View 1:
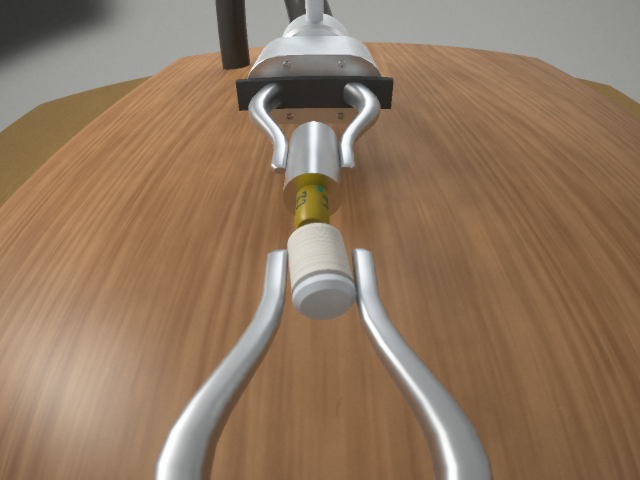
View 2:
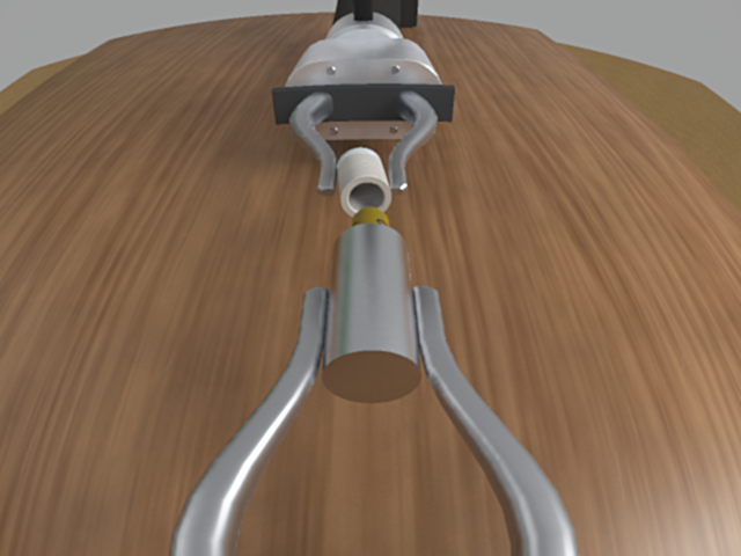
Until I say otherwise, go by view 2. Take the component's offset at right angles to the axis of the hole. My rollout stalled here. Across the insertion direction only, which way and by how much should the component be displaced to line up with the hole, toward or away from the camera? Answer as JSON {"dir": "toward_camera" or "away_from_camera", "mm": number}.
{"dir": "toward_camera", "mm": 2.0}

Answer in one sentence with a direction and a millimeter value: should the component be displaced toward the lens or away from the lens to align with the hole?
It should be displaced 2.0 mm toward the lens.

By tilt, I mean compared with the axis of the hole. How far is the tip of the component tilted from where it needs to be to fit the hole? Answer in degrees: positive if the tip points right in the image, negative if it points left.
+7°

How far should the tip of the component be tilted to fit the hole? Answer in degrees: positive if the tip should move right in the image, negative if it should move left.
-7°
